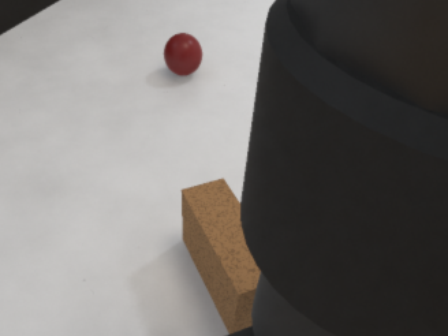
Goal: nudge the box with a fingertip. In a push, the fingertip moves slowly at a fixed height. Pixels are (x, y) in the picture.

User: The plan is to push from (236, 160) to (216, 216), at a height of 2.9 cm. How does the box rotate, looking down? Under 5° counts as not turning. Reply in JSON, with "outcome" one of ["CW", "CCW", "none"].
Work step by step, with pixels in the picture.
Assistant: In the picture, it goes mostly down.
The center of mass is at (227, 255). Projected to the push's height, it's at (227, 249).
The push's line passes left of the center of mass.
Pushing down, left of the center of mass, turns it counterclockwise.
Answer: {"outcome": "CCW"}
